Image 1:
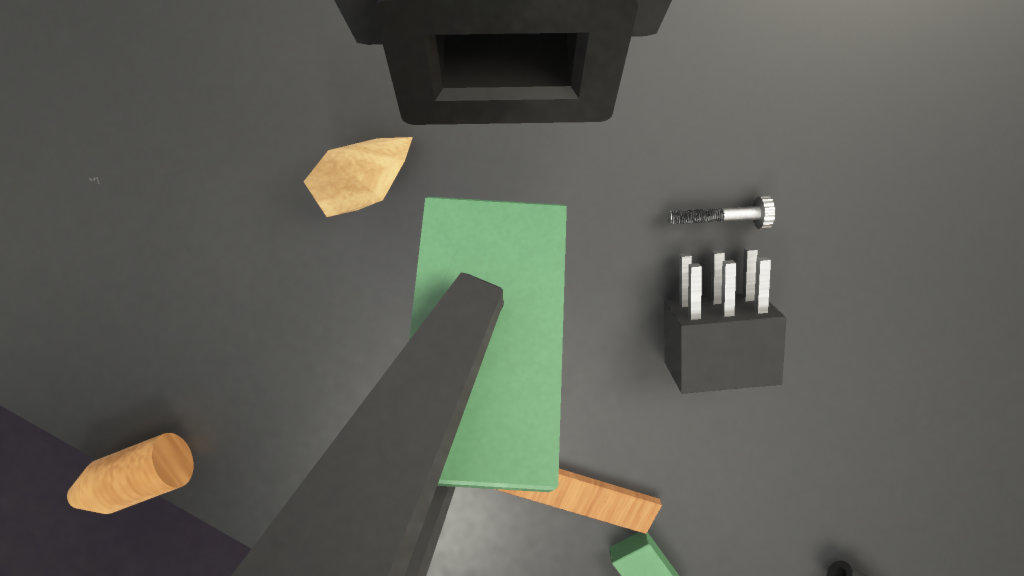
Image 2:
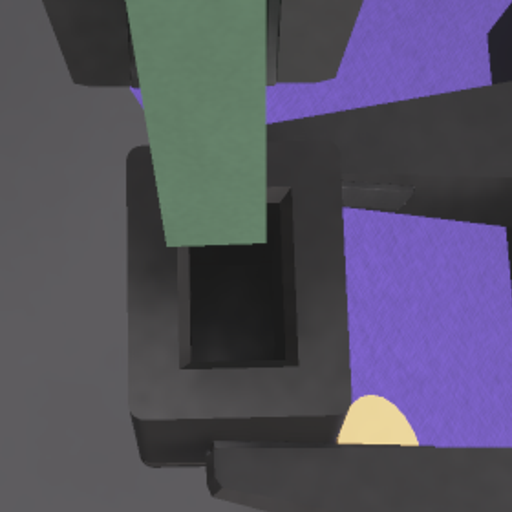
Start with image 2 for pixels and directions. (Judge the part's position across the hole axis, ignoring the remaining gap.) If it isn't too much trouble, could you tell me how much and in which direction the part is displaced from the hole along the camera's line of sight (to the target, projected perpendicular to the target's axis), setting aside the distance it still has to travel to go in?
1.8 mm away from the camera
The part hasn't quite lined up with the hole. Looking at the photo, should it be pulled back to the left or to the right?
It should be pulled back to the right.
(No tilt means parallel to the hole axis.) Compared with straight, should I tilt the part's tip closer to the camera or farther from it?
Farther from the camera.
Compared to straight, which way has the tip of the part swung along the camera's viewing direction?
Toward the camera
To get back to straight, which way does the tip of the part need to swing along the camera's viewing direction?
Away from the camera
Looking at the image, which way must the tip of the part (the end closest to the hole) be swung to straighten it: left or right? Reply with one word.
left
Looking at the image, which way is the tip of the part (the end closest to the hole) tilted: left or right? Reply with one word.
right
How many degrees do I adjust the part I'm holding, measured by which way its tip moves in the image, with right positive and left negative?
-3.0°
